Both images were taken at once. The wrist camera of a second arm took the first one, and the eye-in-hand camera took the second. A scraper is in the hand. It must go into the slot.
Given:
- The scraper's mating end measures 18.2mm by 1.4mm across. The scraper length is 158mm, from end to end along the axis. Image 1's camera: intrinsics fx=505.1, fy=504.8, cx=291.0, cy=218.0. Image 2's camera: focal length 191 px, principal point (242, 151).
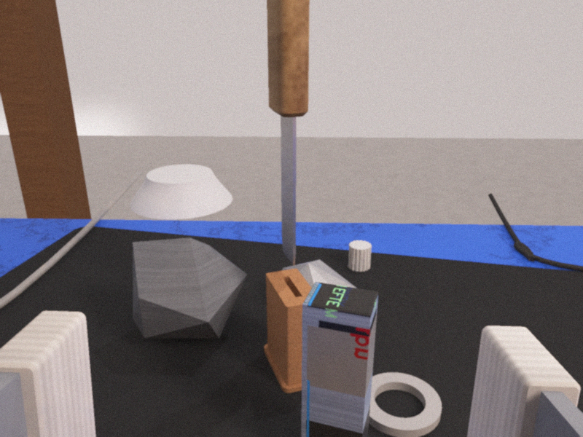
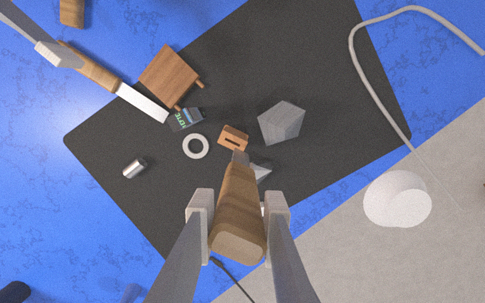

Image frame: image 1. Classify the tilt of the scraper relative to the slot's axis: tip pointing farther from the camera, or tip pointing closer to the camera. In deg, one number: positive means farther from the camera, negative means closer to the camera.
0

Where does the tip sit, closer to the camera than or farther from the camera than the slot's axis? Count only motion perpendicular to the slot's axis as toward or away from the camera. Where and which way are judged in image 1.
farther

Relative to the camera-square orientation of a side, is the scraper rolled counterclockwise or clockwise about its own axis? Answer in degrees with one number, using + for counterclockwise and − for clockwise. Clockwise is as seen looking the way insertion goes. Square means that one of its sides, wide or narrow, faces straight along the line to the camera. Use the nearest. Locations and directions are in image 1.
18

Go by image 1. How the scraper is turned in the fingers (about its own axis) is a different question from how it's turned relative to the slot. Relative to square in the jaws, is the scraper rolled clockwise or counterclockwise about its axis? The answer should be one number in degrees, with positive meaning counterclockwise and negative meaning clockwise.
-25

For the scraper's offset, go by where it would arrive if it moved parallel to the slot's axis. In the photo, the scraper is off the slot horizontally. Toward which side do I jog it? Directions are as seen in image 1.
The right side

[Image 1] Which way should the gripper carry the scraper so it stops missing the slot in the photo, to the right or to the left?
It should carry it to the right.
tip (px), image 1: (288, 258)
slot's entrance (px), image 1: (292, 286)
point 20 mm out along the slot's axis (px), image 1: (292, 248)
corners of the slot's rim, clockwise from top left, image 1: (282, 277), (288, 276), (302, 296), (295, 297)
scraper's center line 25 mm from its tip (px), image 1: (288, 211)
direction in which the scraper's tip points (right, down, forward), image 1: [0.00, 0.93, 0.38]
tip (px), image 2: (241, 150)
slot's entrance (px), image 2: (232, 142)
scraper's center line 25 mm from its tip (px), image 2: (241, 156)
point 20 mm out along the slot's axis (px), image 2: (231, 145)
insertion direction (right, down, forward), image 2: [0.00, -0.24, 0.97]
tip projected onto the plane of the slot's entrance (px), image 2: (241, 149)
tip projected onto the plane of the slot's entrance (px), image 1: (288, 272)
